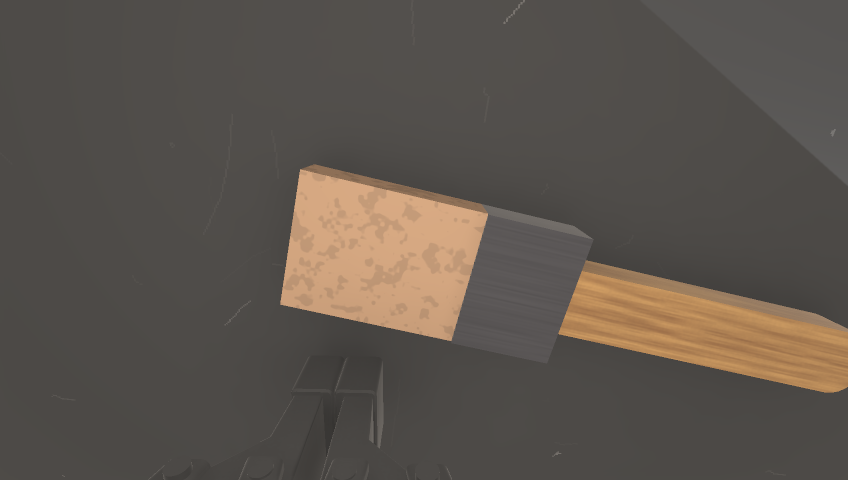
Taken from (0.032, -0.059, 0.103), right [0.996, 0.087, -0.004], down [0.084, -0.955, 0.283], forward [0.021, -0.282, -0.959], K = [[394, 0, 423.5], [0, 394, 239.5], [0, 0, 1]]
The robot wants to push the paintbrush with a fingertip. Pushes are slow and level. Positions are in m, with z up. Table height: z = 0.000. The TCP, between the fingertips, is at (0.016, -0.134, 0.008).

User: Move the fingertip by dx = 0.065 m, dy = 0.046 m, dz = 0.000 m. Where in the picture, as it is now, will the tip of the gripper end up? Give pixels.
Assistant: (606, 258)

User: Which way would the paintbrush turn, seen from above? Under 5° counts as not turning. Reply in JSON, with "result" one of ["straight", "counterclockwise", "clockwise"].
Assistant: {"result": "clockwise"}

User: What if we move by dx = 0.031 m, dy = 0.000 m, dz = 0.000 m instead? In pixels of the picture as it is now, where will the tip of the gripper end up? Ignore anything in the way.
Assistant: (452, 399)
